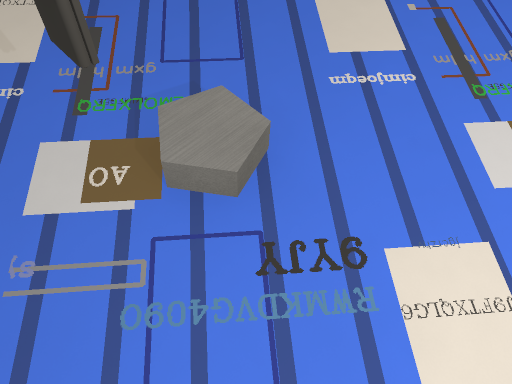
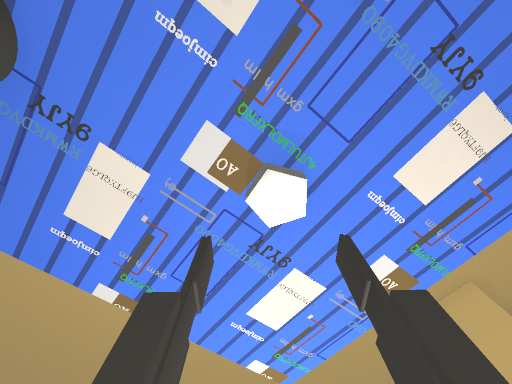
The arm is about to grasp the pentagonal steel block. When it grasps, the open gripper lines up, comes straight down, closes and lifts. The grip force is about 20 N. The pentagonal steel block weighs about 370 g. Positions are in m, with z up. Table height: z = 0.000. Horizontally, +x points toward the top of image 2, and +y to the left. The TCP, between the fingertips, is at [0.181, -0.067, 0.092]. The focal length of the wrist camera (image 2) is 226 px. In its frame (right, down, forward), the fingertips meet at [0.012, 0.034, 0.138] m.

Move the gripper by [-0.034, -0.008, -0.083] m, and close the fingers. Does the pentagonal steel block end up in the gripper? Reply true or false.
false

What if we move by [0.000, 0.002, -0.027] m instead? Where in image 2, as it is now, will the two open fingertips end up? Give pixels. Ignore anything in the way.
[216, 226] and [322, 224]

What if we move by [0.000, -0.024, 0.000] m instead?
[251, 249] and [376, 247]

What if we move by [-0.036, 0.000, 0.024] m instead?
[210, 325] and [342, 324]

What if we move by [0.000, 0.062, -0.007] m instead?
[118, 241] and [236, 240]
